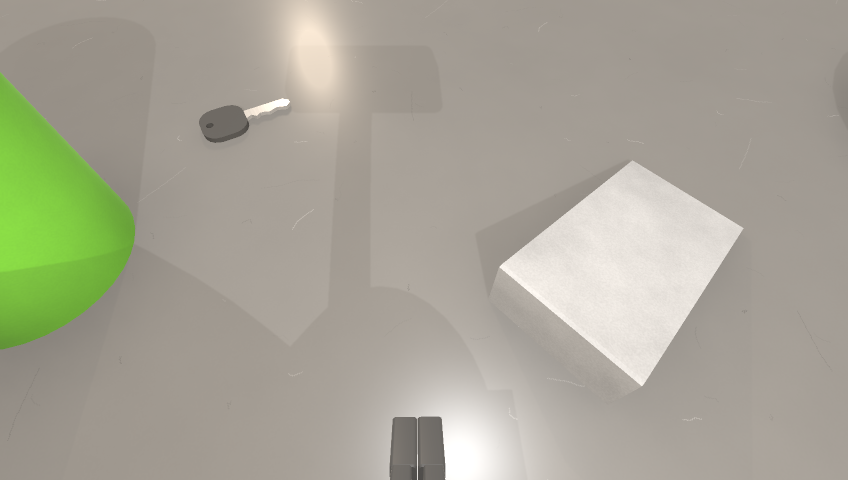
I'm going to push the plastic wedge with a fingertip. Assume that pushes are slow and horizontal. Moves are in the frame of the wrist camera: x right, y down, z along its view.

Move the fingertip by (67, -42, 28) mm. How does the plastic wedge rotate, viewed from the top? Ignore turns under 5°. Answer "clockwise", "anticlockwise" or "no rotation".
no rotation

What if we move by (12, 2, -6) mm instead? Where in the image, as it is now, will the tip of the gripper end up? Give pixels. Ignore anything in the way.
(456, 442)

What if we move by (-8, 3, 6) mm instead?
(395, 427)

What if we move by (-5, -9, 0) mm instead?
(400, 398)

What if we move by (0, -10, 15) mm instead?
(417, 379)
